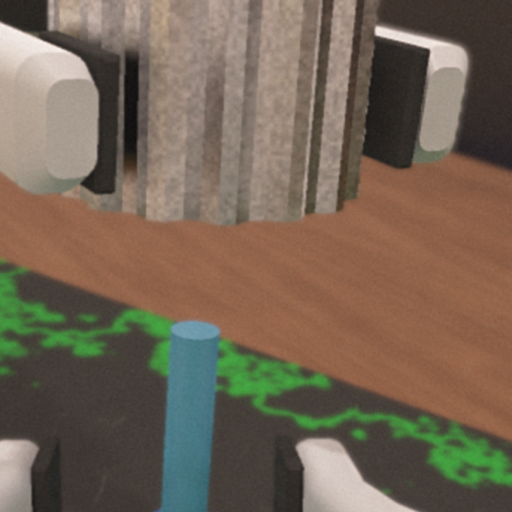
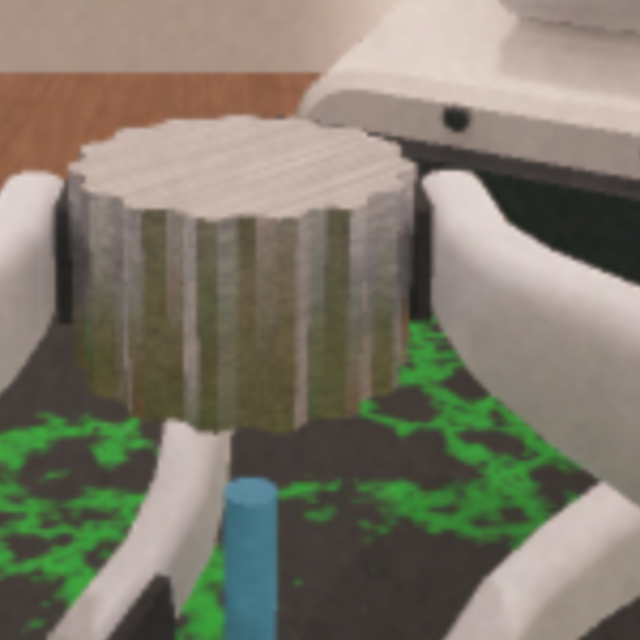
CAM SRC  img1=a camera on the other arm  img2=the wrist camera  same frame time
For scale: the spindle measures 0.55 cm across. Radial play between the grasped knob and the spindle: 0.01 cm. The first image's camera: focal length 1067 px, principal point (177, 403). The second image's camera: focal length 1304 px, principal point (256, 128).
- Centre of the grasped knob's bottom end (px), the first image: (204, 184)
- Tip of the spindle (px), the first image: (195, 330)
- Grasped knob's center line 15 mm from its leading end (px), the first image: (210, 37)
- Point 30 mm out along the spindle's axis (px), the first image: (212, 51)
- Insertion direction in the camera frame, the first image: [-0.05, 0.90, 0.43]
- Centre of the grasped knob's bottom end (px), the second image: (241, 352)
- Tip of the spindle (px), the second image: (250, 491)
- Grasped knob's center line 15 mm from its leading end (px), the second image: (241, 209)
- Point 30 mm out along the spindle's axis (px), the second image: (250, 214)
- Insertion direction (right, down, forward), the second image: [0.00, 0.97, 0.25]
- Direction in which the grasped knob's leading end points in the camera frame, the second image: [0.00, 0.96, 0.27]
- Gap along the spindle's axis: 16.1 mm
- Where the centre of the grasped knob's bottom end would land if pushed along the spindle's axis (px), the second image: (241, 498)
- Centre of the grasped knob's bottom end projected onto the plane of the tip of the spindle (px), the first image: (195, 324)
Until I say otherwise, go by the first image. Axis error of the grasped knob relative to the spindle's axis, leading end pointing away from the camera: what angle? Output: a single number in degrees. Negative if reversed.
-1
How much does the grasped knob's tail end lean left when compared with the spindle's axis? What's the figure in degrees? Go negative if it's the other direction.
+1
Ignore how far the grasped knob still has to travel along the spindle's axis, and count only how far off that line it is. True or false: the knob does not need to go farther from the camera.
True
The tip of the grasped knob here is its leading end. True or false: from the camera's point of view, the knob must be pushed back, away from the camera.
False
